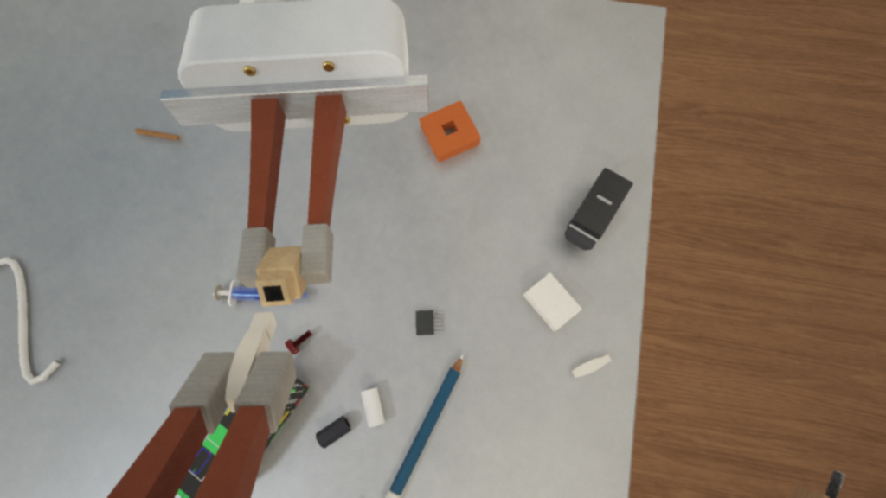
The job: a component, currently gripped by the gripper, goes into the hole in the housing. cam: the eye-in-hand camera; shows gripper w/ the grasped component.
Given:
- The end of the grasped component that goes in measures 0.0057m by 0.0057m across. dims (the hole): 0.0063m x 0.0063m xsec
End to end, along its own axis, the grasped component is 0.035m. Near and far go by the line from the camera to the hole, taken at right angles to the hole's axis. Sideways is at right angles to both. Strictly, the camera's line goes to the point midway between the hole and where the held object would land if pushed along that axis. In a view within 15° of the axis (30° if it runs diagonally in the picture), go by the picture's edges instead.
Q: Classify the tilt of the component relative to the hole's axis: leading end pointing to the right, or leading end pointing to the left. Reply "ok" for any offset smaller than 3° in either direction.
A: Left
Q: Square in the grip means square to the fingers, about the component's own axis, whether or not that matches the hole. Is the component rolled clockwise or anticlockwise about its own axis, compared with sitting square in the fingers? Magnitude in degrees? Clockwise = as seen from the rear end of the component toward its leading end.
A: 4° anticlockwise
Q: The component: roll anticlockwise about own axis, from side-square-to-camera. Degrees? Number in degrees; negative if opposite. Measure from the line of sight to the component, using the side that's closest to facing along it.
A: 29
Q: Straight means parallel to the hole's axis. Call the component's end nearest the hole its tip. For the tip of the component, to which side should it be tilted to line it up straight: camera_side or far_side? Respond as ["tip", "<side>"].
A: ["tip", "far_side"]
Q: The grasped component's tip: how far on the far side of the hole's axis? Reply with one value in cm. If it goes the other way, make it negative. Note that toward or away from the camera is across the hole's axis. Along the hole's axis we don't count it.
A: 0.3
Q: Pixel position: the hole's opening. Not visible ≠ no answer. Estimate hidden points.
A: [273, 293]
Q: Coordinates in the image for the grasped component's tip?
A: [266, 318]
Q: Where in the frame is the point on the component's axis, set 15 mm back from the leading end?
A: [254, 351]
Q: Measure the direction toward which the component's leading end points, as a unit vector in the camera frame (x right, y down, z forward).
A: [-0.08, -0.57, 0.82]
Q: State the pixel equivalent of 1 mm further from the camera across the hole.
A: 2.3
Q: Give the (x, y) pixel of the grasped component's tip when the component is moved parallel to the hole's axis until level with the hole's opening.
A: [274, 301]
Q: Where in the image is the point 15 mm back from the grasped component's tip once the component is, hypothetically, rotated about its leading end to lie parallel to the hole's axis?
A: [251, 347]
